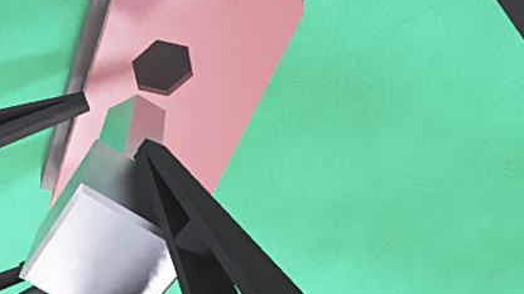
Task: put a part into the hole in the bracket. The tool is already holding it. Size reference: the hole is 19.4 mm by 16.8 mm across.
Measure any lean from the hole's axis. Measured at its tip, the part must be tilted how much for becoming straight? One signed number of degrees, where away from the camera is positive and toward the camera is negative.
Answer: -11°

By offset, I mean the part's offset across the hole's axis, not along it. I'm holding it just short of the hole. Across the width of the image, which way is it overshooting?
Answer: To the left.

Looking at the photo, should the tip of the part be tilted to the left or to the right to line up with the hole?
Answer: To the left.

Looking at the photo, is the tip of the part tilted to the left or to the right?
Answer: To the right.

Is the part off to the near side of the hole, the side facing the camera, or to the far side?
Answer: near

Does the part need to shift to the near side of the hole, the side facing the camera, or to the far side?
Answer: far

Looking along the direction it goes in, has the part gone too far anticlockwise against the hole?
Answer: No
